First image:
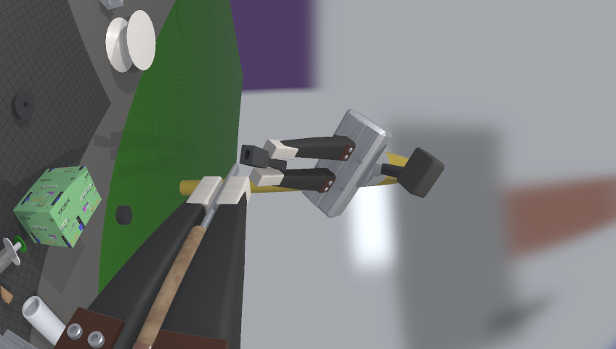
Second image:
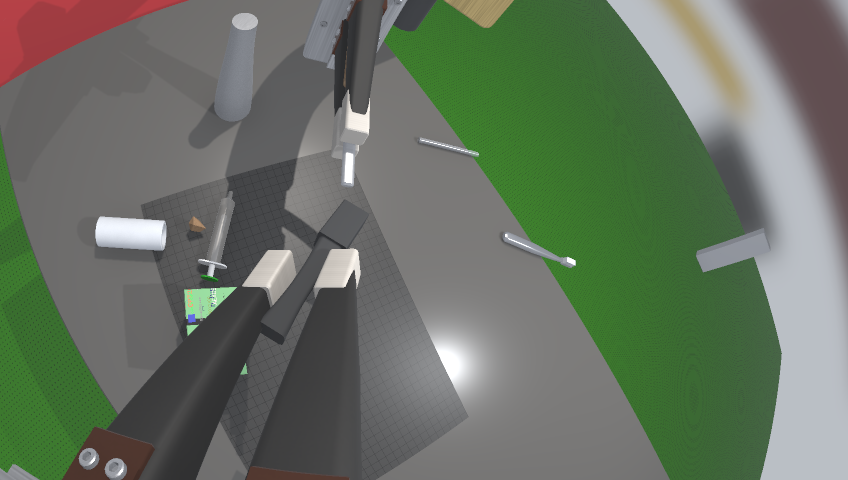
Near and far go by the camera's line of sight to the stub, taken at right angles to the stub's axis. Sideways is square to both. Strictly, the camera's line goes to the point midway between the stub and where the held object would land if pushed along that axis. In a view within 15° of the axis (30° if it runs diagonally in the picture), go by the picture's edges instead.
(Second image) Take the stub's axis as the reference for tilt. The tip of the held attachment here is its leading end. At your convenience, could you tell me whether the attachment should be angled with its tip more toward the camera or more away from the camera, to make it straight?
Toward
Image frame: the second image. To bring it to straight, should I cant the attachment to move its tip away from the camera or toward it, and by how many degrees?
Tip toward the camera, 25°
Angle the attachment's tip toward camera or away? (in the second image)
toward
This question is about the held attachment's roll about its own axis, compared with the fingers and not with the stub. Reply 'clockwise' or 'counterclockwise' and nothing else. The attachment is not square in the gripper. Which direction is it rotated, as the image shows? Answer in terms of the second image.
clockwise
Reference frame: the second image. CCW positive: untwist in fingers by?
+29°
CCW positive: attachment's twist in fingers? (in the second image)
-29°
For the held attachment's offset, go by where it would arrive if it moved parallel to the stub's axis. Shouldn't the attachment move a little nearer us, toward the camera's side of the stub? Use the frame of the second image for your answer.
No
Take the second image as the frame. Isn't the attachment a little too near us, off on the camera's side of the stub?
Yes
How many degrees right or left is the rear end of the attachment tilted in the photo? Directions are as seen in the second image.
24° left.
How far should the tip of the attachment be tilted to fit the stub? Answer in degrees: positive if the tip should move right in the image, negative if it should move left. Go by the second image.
-24°
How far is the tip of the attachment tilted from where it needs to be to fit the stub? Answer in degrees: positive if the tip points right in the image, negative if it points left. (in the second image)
+24°
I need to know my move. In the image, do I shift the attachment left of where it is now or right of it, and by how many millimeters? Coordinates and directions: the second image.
Left of it, 3.0 mm
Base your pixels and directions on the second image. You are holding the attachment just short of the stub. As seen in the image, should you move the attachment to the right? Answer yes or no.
No
